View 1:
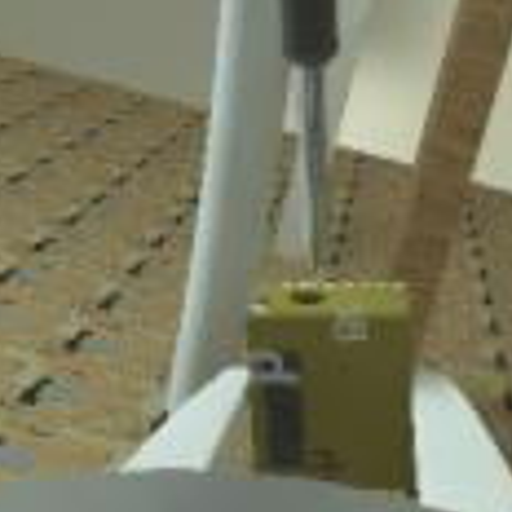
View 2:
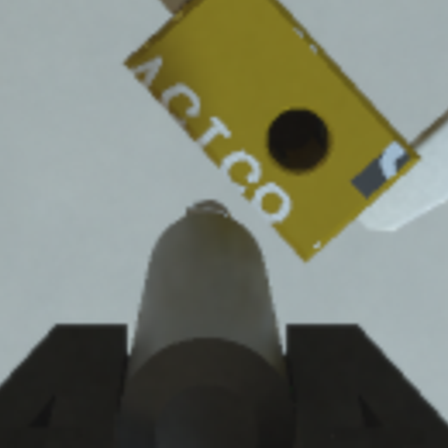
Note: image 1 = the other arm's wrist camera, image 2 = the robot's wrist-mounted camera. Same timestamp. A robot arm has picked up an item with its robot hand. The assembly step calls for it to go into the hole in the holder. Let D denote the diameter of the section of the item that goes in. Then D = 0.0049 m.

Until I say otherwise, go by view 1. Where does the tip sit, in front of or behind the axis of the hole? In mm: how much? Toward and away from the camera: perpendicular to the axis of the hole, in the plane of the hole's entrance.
behind, 11 mm
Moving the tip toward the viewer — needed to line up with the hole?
yes
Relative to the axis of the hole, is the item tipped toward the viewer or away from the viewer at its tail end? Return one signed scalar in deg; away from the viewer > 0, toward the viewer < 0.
0
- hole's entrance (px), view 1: [309, 296]
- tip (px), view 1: [316, 273]
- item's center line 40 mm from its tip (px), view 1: [309, 32]
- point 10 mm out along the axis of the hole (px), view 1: [307, 237]
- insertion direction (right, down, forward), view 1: [0.00, 0.92, 0.38]
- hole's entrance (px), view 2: [298, 139]
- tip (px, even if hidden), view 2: [206, 216]
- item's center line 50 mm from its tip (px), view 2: [206, 296]
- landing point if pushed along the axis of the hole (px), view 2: [206, 216]
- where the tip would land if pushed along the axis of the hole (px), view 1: [316, 274]
